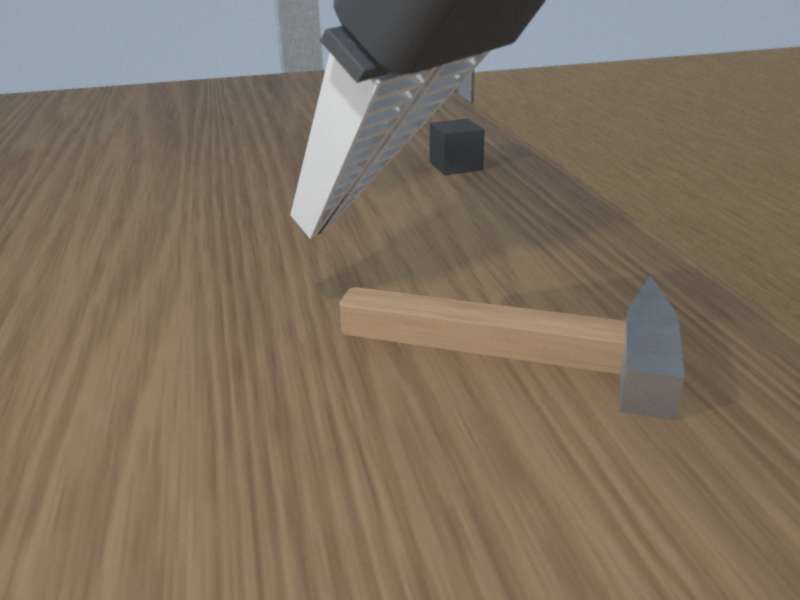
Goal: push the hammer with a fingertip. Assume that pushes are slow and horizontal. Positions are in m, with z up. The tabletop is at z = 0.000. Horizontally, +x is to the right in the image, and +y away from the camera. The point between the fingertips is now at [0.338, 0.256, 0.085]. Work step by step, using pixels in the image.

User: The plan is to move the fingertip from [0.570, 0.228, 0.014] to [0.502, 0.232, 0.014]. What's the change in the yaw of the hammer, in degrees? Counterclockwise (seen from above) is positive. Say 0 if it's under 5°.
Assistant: Center of mass: [631, 346]
Path: [760, 361] to [626, 359]
Looking along the push, its line passes 0.014 m left of the center of mass.
Pushing on the left turns it clockwise.
Answer: -28
